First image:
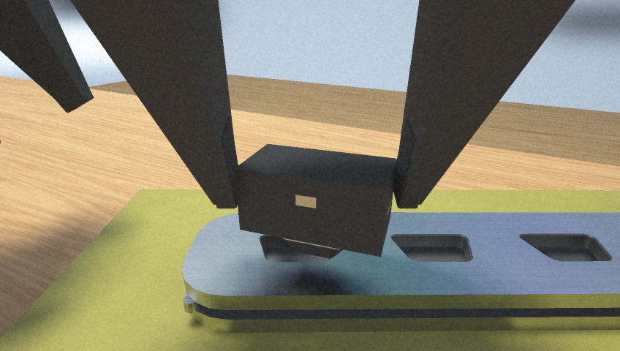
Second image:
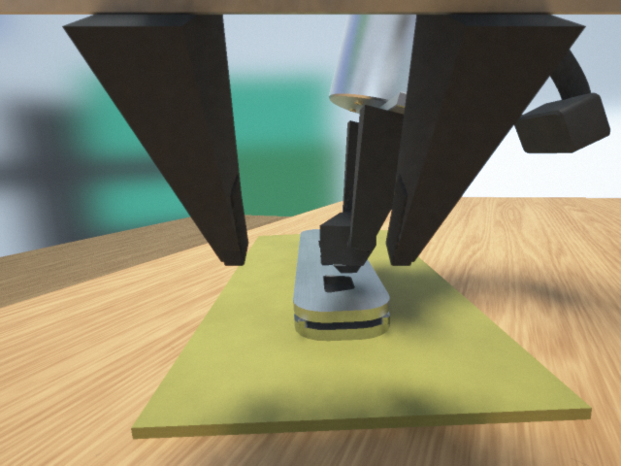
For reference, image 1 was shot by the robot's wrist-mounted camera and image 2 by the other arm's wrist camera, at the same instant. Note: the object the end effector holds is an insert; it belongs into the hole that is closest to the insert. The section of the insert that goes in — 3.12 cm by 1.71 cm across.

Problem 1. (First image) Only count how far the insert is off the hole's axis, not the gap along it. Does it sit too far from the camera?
No.
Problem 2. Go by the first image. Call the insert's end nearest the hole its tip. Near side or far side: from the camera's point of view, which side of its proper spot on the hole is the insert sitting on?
Near side
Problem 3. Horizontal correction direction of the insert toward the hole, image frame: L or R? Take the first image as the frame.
L
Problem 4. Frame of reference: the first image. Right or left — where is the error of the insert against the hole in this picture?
Right
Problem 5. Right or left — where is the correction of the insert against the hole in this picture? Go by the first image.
Left
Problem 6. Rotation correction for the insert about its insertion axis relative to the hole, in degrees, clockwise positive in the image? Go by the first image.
-20
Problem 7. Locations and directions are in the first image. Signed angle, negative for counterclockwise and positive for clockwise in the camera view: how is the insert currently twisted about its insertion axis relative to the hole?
20°
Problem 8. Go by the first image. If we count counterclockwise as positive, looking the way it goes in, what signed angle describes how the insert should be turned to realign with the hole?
20°
